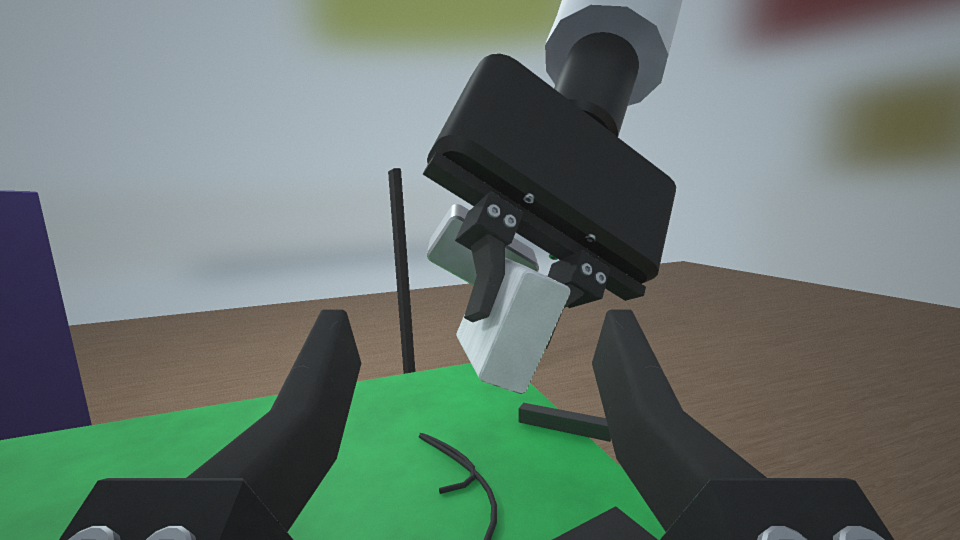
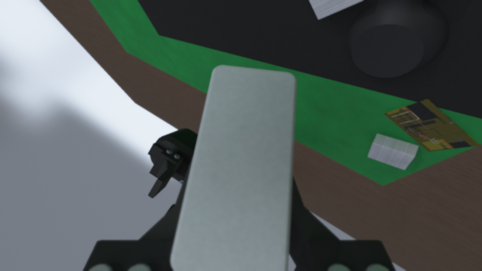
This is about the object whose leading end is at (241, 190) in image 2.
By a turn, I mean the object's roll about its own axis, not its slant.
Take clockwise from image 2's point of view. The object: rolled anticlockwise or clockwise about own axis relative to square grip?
clockwise
